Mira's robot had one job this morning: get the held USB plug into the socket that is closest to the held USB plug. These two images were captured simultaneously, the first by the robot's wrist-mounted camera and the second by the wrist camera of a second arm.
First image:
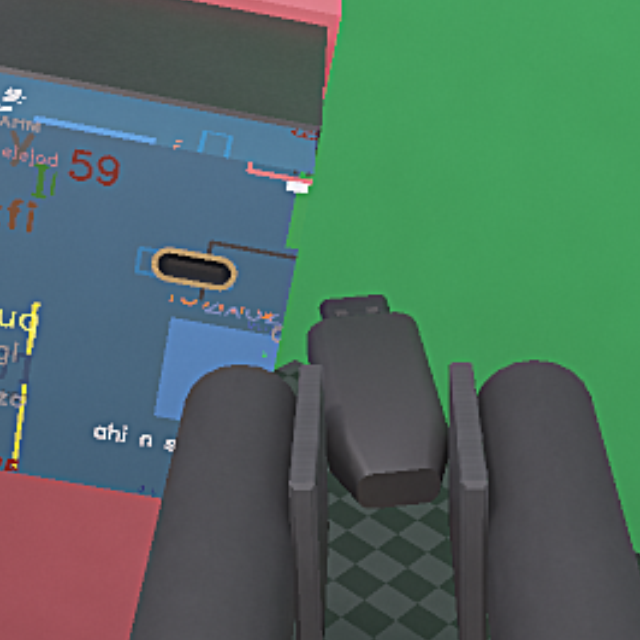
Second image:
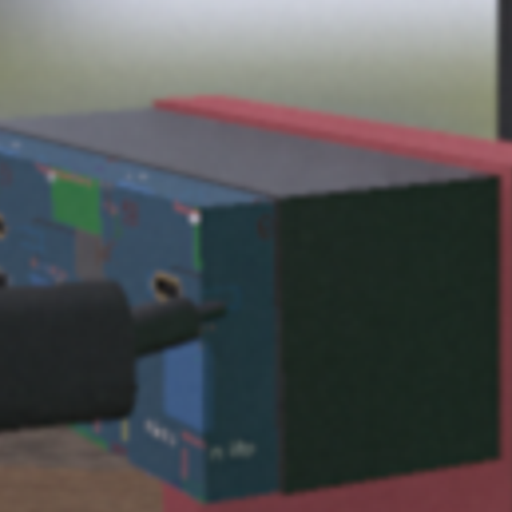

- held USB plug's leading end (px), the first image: [353, 304]
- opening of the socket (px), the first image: [194, 269]
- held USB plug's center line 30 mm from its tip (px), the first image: [394, 471]
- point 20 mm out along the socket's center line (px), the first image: [175, 351]
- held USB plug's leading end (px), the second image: [212, 309]
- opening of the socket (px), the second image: [167, 288]
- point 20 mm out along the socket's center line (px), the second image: [54, 301]
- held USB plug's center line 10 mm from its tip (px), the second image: [160, 325]
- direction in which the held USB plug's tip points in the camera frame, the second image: [0.82, -0.20, 0.53]
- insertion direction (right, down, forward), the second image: [0.91, -0.09, 0.40]
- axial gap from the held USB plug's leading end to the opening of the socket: 1.8 mm
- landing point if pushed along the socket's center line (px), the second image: [222, 308]
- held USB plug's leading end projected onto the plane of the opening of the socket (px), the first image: [353, 297]

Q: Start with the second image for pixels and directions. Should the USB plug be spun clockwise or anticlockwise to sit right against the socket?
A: clockwise

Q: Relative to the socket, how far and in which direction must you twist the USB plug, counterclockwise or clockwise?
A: Twist it 13° clockwise.

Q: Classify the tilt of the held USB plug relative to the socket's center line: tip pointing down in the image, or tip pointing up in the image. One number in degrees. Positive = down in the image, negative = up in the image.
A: -8

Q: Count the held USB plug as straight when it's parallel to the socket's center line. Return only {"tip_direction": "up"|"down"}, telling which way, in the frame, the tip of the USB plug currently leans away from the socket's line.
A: {"tip_direction": "up"}

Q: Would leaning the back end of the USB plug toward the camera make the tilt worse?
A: Yes

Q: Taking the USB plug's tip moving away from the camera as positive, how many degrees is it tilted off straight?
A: 8°

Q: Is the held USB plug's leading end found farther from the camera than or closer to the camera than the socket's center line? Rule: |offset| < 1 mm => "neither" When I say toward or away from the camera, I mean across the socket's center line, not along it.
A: closer

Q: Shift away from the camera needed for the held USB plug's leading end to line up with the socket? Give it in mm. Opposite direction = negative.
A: 19.1
